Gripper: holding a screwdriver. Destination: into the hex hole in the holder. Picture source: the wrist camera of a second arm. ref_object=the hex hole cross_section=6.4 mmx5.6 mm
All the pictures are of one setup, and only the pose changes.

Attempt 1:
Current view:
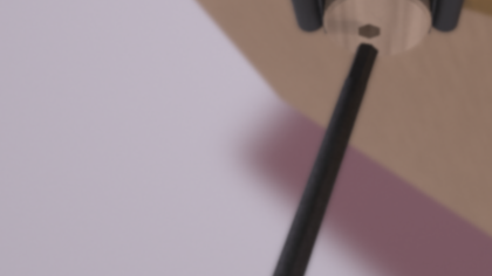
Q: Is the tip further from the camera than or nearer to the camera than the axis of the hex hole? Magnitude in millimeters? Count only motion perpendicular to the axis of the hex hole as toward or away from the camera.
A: 0.2 mm nearer
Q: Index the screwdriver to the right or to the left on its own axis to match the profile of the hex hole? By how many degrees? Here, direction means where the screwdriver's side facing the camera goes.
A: 22° left
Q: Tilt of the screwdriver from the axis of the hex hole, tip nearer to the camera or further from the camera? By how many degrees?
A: 6° nearer
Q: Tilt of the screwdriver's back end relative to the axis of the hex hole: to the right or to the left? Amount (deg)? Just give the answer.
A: 16° left
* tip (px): [368, 47]

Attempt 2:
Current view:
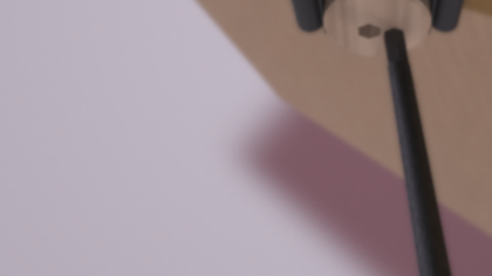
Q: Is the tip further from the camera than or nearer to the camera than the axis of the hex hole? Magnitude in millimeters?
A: 0.3 mm further
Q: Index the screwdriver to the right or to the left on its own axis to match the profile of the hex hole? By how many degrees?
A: 2° left
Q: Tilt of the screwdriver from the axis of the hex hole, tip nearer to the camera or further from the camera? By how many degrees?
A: 1° nearer
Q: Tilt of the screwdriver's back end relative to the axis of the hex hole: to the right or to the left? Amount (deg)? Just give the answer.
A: 7° right
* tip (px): [393, 33]

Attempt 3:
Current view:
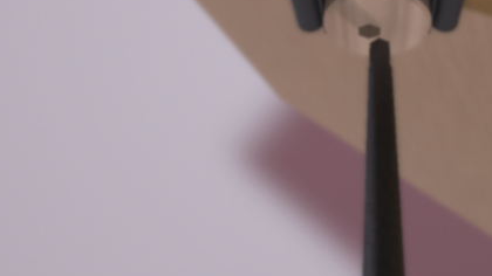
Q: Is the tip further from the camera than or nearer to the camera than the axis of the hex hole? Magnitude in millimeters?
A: 0.1 mm nearer
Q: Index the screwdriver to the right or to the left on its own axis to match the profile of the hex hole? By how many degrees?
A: 5° right
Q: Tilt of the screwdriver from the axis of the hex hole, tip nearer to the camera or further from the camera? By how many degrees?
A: 22° further
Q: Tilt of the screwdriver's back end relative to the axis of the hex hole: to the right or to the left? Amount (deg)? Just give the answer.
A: 0°
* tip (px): [379, 46]

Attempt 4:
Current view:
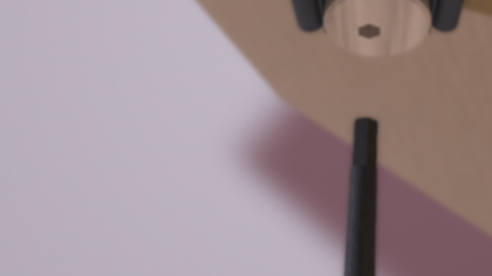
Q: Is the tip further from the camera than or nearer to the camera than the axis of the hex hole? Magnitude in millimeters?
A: 1.2 mm nearer
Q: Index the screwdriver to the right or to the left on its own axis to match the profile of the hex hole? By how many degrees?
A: 11° left
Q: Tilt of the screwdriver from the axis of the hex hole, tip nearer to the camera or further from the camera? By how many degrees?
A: 6° nearer
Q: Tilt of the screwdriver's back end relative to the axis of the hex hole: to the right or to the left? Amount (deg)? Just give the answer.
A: 1° left
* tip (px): [365, 120]

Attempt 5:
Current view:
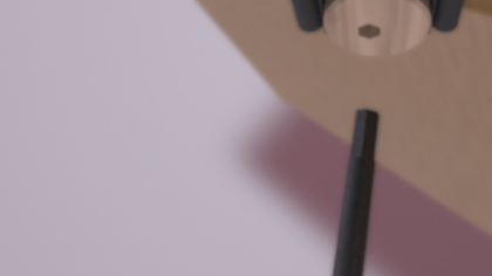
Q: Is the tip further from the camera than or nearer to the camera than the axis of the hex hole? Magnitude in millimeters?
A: 1.4 mm nearer
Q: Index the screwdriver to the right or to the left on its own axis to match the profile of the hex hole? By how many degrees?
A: 3° right
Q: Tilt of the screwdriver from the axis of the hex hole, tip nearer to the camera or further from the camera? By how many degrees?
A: 12° nearer
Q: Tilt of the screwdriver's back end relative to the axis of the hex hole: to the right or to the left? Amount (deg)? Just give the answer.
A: 6° left
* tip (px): [368, 112]
